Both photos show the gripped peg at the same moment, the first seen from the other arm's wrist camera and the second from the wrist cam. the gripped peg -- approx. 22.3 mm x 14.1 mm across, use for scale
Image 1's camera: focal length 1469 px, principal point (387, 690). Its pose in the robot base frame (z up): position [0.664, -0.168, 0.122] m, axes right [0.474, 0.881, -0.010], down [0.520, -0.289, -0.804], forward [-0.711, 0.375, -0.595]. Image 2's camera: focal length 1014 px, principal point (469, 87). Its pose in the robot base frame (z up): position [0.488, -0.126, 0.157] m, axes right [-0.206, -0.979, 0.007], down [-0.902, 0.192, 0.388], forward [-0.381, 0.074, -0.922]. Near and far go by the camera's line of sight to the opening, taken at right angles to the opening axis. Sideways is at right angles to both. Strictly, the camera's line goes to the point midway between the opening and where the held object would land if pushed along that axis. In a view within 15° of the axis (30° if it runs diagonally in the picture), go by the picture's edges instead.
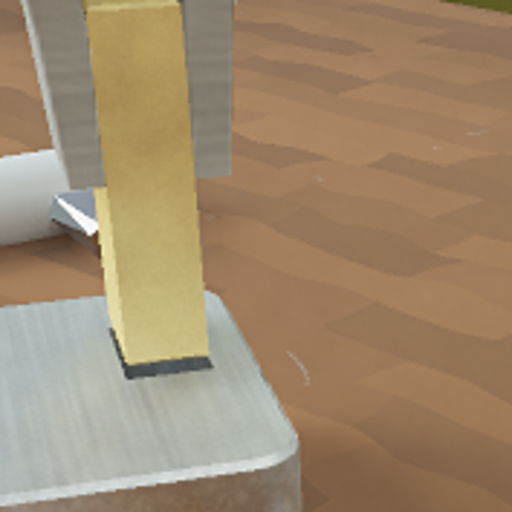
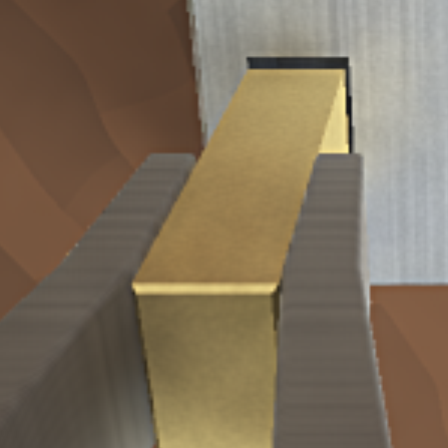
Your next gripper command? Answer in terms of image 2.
It's lined up and straight, so slide it straight in.
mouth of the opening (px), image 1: (159, 347)
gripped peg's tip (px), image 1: (158, 337)
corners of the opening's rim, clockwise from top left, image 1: (107, 328), (190, 318), (214, 368), (126, 379)
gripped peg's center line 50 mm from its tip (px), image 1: (127, 35)
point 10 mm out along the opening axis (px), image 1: (153, 293)
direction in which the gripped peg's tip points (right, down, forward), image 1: [0.00, 0.80, 0.59]
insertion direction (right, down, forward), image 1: [0.01, 0.80, 0.59]
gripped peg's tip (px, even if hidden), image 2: (301, 136)
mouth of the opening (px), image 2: (303, 128)
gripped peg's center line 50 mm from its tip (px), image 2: (229, 340)
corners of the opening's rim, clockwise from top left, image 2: (246, 57), (349, 57), (355, 196), (259, 196)
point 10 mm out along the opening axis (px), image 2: (292, 158)
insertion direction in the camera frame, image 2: [-0.01, -0.39, 0.92]
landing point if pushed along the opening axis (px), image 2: (303, 131)
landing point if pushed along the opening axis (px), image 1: (159, 347)
